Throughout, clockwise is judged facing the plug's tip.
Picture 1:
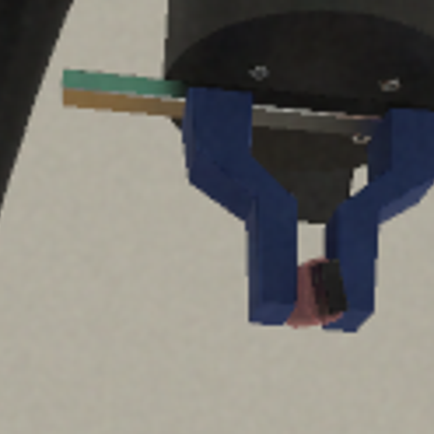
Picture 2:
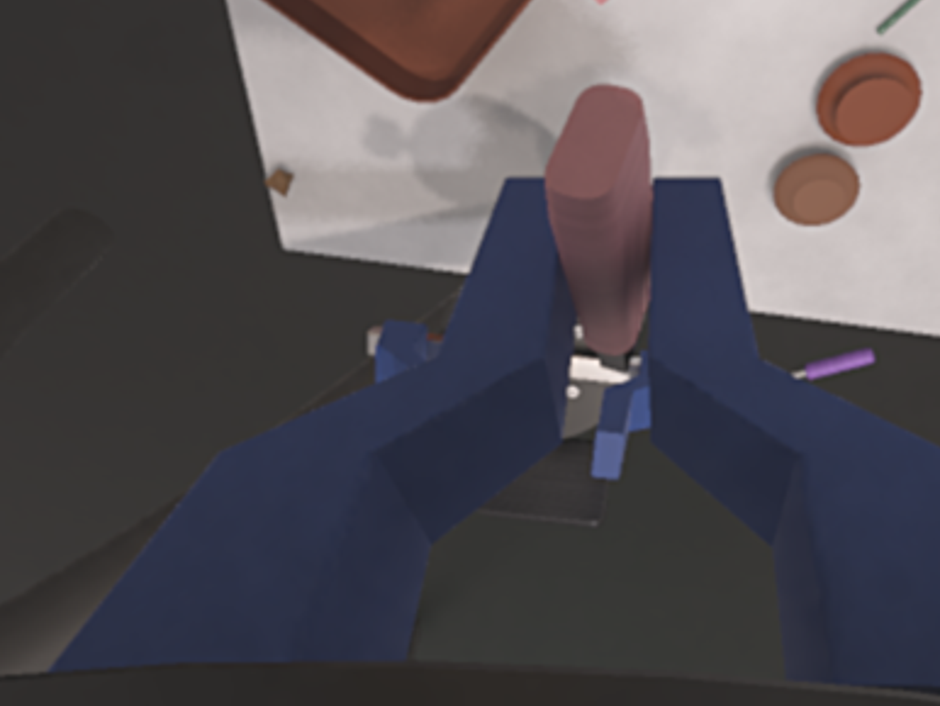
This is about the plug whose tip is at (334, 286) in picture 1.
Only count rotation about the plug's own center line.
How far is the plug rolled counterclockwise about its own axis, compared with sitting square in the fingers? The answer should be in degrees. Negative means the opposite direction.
16
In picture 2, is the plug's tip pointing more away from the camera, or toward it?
away
